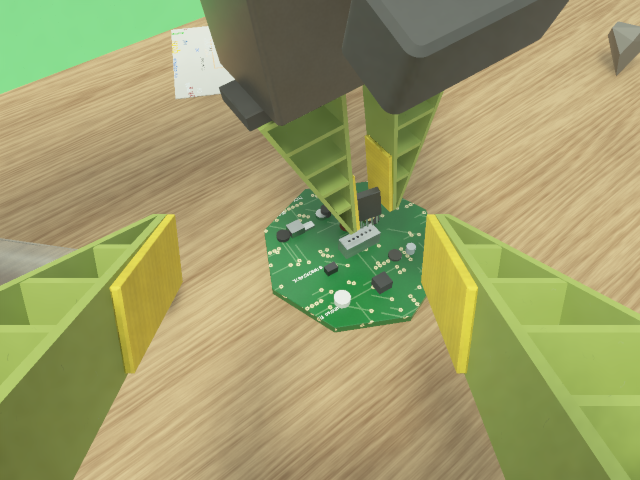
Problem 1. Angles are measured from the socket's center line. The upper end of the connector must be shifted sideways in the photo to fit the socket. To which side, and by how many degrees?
Right, 7°
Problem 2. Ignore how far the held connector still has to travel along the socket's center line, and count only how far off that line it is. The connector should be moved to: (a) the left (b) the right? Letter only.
a
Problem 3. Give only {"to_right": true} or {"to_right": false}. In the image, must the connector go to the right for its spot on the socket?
{"to_right": false}
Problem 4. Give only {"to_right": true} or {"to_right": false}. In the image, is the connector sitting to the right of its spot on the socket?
{"to_right": true}
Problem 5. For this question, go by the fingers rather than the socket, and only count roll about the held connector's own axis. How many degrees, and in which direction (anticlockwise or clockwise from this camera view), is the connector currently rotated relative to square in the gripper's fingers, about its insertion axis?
13°, clockwise
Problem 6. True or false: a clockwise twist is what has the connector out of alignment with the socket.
True
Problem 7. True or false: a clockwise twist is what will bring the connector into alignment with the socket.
False
